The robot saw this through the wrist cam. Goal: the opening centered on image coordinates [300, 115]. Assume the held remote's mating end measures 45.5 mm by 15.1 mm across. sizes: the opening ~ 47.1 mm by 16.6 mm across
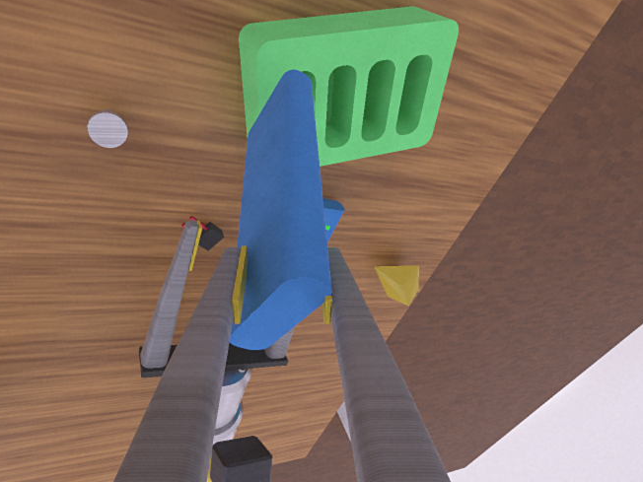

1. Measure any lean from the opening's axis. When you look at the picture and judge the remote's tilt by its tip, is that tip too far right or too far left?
The tip is too far right.

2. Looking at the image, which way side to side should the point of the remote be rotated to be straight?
Left

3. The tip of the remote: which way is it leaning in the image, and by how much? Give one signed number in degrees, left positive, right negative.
-18°

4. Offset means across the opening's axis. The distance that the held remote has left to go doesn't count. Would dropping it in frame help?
Yes

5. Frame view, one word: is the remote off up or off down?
up

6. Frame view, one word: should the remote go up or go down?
down

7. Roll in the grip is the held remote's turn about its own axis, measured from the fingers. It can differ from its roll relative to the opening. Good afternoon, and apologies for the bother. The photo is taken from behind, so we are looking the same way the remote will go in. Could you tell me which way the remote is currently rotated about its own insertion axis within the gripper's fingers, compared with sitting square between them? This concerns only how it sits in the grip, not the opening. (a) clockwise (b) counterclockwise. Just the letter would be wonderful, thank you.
a

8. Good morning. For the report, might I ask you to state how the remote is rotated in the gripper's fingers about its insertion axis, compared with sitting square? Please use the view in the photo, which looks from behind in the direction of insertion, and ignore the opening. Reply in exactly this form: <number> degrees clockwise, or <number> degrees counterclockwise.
30 degrees clockwise

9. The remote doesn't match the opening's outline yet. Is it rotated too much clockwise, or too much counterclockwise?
It's rotated too much clockwise.

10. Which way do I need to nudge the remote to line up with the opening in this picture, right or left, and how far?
Right, 19.1 mm

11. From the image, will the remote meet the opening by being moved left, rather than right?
No

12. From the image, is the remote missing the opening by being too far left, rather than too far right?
Yes

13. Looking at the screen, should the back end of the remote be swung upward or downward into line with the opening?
upward
